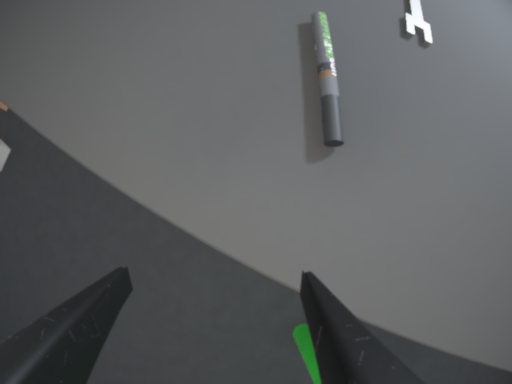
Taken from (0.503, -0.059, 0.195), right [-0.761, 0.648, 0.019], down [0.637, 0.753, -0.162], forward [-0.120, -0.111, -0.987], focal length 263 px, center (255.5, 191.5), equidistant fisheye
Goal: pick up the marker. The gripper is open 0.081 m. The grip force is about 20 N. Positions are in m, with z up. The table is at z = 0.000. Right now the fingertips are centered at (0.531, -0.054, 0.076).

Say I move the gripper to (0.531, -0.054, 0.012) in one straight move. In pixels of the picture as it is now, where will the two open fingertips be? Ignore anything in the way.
(169, 264) and (283, 266)

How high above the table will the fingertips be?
0.012 m

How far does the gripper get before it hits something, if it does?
All the way

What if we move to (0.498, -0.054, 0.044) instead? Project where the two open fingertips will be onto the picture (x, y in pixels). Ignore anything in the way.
(194, 235) and (333, 234)

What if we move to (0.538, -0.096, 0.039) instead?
(111, 223) and (234, 226)
